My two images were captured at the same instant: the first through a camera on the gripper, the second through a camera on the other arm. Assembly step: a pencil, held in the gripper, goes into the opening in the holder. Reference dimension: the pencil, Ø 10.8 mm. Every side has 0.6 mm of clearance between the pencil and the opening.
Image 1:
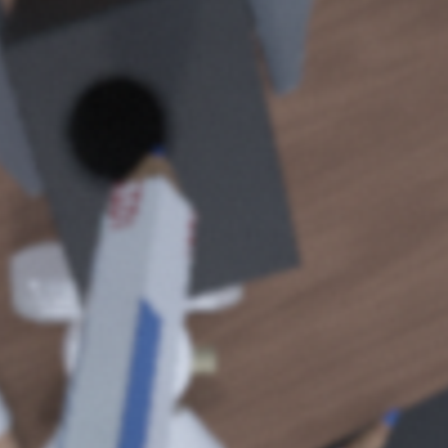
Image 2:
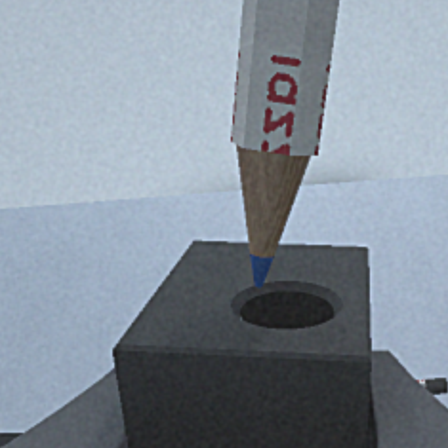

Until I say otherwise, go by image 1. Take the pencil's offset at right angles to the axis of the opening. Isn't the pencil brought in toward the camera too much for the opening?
No
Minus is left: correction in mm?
-5 mm
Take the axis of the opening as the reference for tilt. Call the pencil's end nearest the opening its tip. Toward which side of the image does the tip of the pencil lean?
Right
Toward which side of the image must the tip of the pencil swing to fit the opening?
Left
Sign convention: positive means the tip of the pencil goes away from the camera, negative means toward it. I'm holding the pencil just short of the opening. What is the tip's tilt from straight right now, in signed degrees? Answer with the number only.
-8
